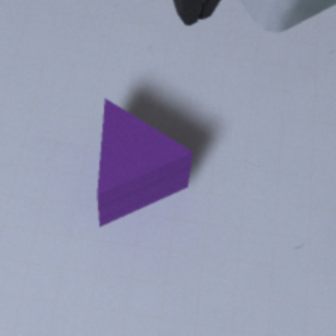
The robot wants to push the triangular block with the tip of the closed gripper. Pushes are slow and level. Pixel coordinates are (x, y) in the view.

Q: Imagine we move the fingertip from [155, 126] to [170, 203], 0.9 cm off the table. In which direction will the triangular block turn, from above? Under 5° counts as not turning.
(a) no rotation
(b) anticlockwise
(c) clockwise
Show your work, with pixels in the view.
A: In the view, it goes mostly down.
The center of mass is at [131, 165]. Projected to the push's height, it's at [131, 176].
The push's line passes right of the center of mass.
Pushing down, right of the center of mass, turns it clockwise.
Answer: c
